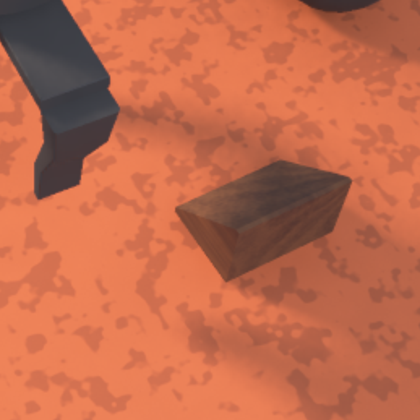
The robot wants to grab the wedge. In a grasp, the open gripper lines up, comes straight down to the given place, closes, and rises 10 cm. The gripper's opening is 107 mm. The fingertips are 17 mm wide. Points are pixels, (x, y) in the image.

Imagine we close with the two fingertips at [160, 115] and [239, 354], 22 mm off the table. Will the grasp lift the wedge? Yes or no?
No
